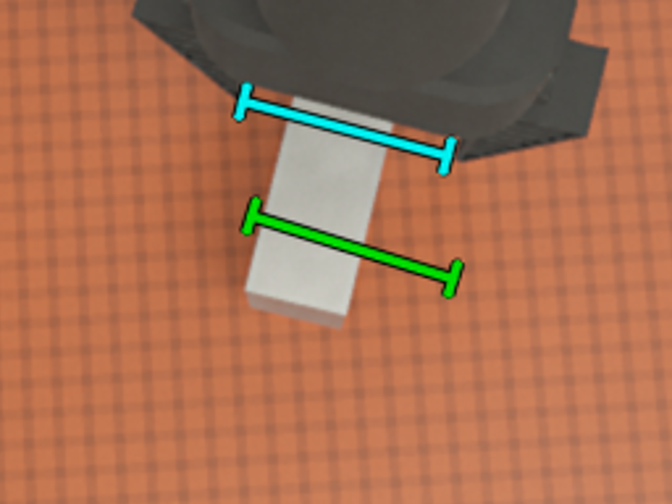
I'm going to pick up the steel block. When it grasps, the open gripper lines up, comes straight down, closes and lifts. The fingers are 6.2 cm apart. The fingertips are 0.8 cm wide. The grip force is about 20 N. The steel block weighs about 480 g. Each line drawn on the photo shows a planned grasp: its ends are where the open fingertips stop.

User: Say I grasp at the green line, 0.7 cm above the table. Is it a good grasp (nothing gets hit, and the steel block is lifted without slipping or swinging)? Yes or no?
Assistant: Yes
